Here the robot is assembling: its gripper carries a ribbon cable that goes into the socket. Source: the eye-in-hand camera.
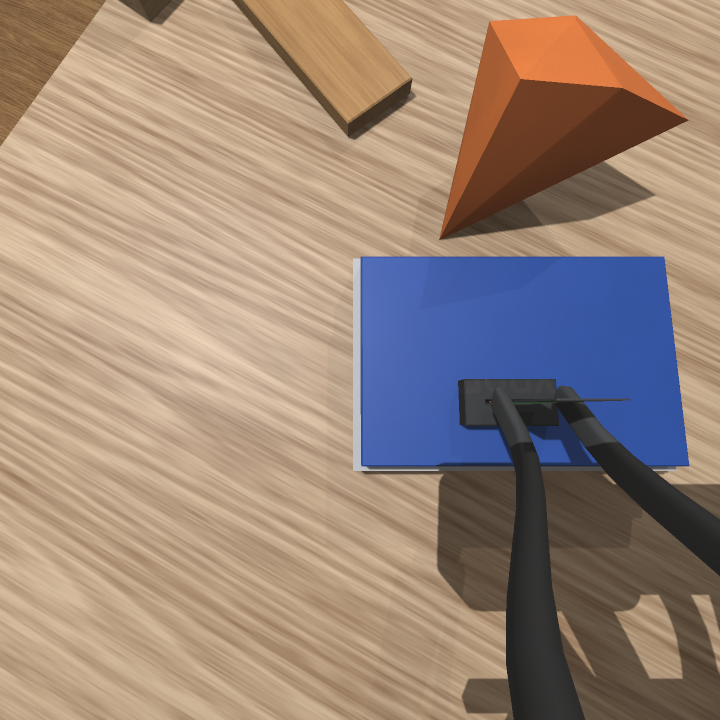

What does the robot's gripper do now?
It's lined up and straight, so guide it straight in.
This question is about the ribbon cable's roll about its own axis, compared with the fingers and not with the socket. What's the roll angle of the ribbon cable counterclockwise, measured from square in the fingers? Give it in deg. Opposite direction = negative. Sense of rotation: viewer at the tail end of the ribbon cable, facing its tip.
0
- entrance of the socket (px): (511, 402)
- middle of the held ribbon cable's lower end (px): (514, 402)
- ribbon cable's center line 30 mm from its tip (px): (568, 400)
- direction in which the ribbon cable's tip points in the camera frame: [0.00, 0.14, 0.99]
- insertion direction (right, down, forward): [0.00, 0.14, 0.99]
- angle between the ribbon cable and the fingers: 41°
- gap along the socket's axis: 0.2 cm
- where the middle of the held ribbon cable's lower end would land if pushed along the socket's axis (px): (511, 402)
